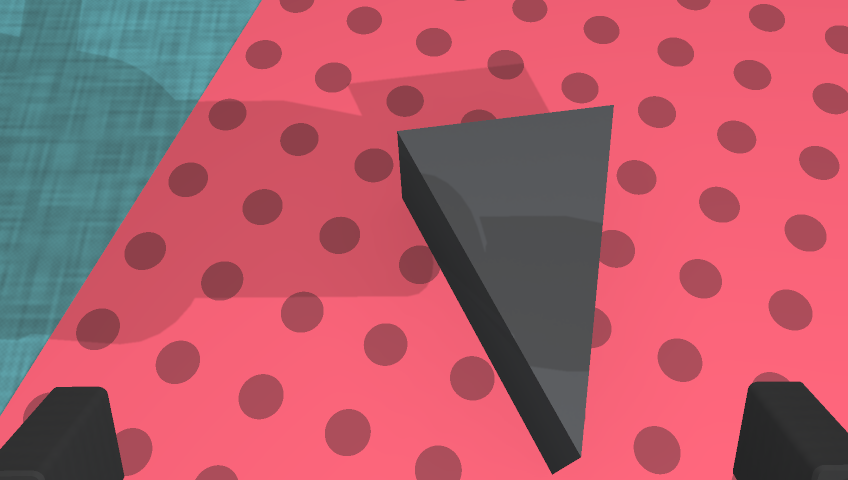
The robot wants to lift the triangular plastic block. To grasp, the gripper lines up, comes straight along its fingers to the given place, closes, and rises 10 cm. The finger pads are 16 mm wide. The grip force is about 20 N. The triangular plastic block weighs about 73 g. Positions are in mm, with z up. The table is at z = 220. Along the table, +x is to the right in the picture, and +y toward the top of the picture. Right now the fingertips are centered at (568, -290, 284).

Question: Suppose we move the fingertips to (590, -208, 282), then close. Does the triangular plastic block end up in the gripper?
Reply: No
